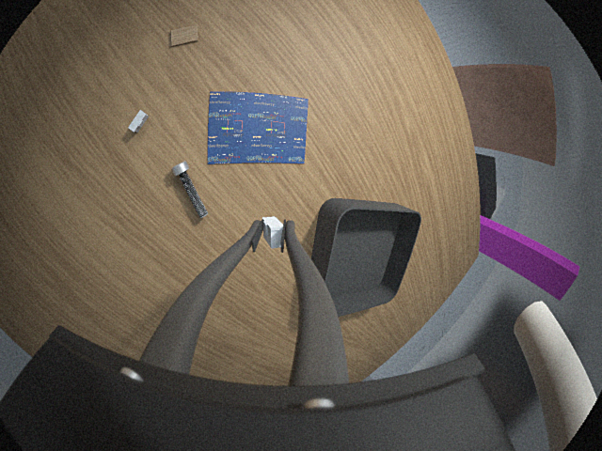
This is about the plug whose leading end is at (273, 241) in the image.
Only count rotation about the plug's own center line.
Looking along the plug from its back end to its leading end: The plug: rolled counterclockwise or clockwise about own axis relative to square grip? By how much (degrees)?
21° counterclockwise

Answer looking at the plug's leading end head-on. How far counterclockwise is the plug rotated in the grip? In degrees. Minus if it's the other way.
-21

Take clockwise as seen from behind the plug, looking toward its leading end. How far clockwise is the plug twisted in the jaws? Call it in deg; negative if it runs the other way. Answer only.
-21

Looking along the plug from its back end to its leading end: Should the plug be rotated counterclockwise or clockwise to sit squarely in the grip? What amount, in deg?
21° clockwise
